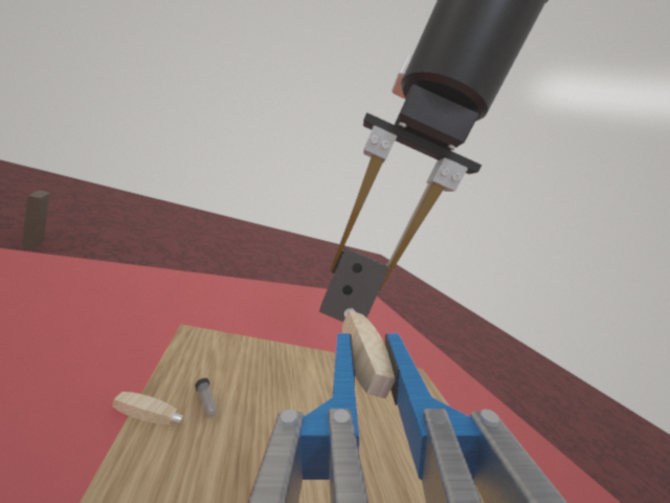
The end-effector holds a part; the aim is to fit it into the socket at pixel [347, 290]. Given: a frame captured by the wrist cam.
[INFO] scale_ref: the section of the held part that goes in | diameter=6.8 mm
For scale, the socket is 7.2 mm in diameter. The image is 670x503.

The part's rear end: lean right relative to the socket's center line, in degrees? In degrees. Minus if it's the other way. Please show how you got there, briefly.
Leading end at (349, 313)
50 mm back along its center line: (372, 367)
If it were straight, that would be at (353, 344)
The difference has a component of 20.0 px right
At about 2.34 px/mm, that's 20.0 / 2.34 = 8.5 mm
Its rear end leans asin(8.5 / 50) = 10° that way, so its leading end points left
=> 10
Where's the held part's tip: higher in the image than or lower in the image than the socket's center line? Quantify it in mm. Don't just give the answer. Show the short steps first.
Leading end at (349, 313), socket at (347, 290)
Gap along the axis ≈ 25.8 mm
Pushed straight in, it lands at (348, 303)
Its miss has a component of 13.3 px down in the image
Scale that way ≈ 1.41 px/mm
Offset = 13.3 / 1.41 = 9.4 mm
=> lower, 9.4 mm
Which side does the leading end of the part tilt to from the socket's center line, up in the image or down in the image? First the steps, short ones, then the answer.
Leading end at (349, 313)
50 mm back along its center line: (372, 367)
If it were straight, that would be at (353, 344)
The difference has a component of 24.0 px down in the image
At about 2.3 px/mm, that's 24.0 / 2.3 = 10.4 mm
Its rear end leans asin(10.4 / 50) = 12° that way, so its leading end points up in the image
=> up
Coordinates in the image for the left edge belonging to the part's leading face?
(344, 313)
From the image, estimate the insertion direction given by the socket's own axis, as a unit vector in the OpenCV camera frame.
[0.02, -0.04, 1.00]
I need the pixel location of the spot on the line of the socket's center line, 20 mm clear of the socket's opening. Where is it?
(348, 295)
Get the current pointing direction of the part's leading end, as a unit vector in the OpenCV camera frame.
[-0.15, -0.25, 0.96]
